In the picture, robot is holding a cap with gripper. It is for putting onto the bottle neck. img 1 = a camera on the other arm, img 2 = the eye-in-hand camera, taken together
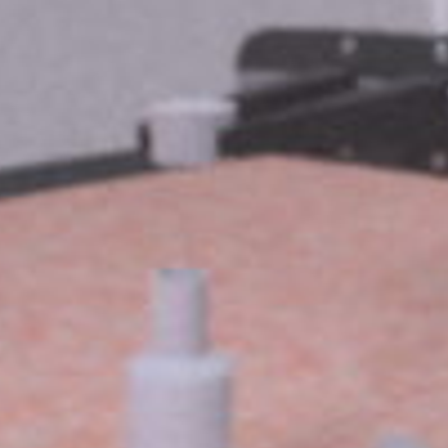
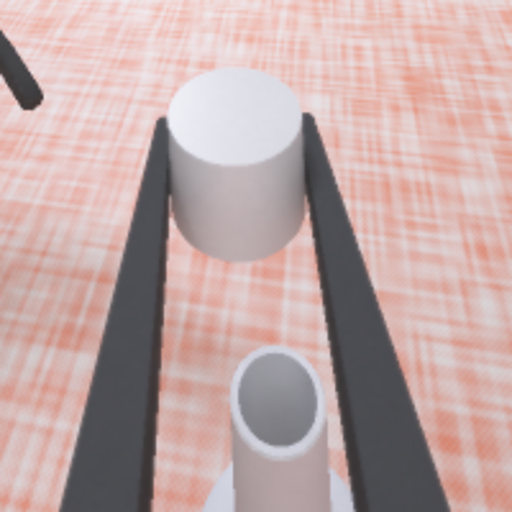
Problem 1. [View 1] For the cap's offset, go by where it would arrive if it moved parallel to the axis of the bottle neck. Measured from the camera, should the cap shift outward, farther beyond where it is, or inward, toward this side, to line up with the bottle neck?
Outward

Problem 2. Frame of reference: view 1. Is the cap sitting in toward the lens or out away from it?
in

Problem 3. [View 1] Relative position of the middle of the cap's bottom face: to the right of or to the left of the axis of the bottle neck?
right

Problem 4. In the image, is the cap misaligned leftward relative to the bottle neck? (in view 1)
No

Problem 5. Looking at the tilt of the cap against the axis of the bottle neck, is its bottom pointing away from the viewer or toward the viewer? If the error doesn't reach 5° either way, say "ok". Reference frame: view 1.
ok
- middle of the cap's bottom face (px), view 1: (194, 158)
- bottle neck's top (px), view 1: (179, 274)
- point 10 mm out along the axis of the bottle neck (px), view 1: (179, 235)
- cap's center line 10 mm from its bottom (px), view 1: (193, 117)
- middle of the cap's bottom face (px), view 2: (238, 200)
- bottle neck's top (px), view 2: (277, 397)
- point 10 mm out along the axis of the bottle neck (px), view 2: (274, 328)
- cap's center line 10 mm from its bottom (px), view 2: (235, 130)
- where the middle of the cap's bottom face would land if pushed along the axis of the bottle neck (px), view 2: (247, 402)
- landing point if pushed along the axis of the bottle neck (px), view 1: (195, 276)

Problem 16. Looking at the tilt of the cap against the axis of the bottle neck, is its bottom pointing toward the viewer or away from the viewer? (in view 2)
toward

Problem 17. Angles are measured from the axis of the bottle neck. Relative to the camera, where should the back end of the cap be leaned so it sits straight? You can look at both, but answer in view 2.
Toward the camera

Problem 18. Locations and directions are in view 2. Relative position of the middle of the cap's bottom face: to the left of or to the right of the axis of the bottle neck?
left
